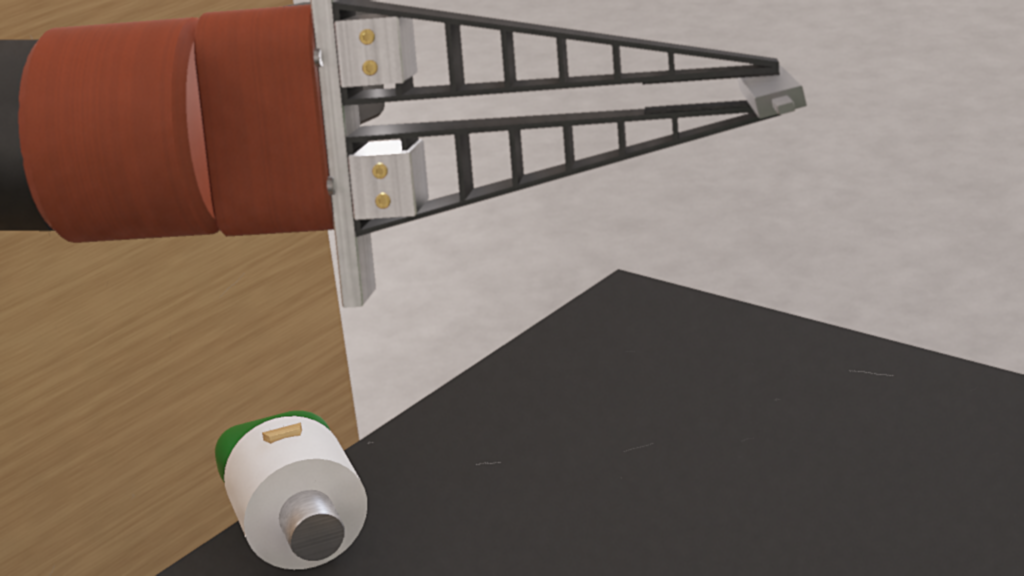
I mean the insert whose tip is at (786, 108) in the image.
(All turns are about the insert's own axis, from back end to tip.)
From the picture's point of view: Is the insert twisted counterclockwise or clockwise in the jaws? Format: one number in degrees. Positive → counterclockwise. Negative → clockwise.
10.7
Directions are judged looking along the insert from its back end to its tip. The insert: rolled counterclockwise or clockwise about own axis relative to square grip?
Clockwise
